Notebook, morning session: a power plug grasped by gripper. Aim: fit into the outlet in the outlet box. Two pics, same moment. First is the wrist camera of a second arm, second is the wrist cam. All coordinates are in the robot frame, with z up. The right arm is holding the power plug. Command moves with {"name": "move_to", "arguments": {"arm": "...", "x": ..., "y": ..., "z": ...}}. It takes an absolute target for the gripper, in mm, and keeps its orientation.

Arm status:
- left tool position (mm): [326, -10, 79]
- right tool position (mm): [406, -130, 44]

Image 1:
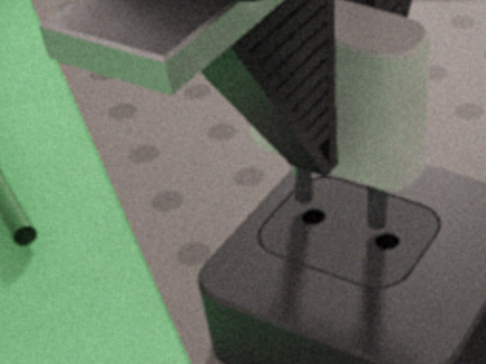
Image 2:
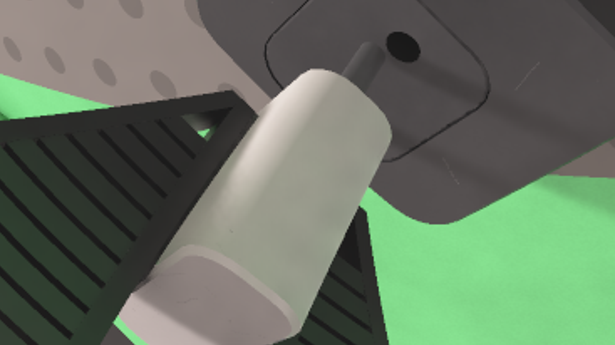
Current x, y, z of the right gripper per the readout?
[406, -130, 44]
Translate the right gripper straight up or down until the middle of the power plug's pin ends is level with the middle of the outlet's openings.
{"name": "move_to", "arguments": {"arm": "right", "x": 406, "y": -130, "z": 42}}
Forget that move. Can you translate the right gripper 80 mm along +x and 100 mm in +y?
{"name": "move_to", "arguments": {"arm": "right", "x": 486, "y": -30, "z": 44}}
